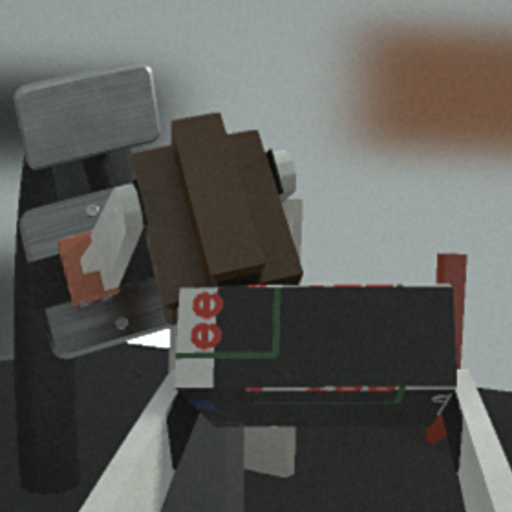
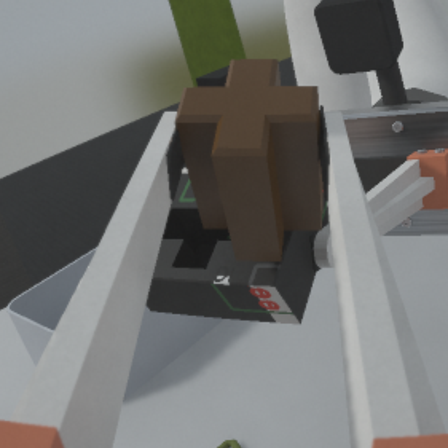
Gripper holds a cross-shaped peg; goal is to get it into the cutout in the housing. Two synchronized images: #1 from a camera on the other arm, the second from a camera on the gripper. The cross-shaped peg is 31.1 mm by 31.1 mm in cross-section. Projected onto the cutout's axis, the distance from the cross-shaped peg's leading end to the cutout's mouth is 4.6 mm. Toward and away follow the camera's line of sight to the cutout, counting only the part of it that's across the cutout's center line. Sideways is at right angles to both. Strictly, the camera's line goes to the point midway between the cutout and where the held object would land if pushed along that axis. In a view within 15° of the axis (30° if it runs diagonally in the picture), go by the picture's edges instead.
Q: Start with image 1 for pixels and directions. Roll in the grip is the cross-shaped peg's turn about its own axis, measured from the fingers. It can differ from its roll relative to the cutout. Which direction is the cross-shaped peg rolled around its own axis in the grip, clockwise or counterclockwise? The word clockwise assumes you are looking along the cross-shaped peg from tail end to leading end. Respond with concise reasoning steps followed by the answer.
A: Across its leading end, its midline runs from [172, 318] to [296, 289]
Square in the fingers, that would run from [172, 316] to [296, 291]
So it's rolled about 4° clockwise
So: clockwise
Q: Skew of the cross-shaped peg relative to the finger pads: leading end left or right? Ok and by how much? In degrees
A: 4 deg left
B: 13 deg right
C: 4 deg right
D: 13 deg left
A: A
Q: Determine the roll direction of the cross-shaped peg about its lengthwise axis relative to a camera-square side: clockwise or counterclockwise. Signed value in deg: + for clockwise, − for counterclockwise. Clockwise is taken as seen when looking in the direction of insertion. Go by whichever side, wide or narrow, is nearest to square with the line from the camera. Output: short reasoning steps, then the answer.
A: Across its leading end, its midline runs from [172, 318] to [296, 289]
Square to the camera, that would run from [173, 321] to [297, 285]
So it's rolled about 9° counterclockwise
So: -9
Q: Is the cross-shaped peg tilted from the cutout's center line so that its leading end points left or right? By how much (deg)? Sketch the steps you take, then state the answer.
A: Leading end at [235, 303]
30 mm back along its center line: [203, 189]
If it were straight, that would be at [241, 183]
The difference has a component of 37.8 px left
At about 4.21 px/mm, that's 37.8 / 4.21 = 9.0 mm
Its tail end leans asin(9.0 / 30) = 17° that way, so its leading end points right
So: 17 deg right
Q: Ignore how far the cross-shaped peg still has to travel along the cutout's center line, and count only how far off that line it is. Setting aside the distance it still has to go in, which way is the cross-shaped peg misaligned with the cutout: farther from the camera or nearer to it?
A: Farther
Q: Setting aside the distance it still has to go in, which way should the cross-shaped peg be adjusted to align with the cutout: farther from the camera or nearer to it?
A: Nearer
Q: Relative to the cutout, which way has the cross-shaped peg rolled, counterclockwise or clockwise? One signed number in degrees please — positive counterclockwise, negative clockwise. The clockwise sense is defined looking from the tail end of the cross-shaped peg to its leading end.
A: 12
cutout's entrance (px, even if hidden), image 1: [329, 321]
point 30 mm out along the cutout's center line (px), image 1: [329, 198]
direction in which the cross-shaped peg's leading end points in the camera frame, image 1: [0.31, 0.92, -0.23]
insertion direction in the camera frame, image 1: [0.01, 0.97, -0.25]
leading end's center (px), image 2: [264, 214]
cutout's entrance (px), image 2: [207, 223]
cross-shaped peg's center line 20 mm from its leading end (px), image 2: [256, 165]
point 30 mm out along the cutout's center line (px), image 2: [157, 151]
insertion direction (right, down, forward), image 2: [0.35, 0.71, 0.61]
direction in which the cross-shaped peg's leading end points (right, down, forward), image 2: [0.06, 0.71, 0.71]
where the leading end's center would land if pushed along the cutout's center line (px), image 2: [270, 225]
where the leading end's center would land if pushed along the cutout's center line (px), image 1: [234, 323]
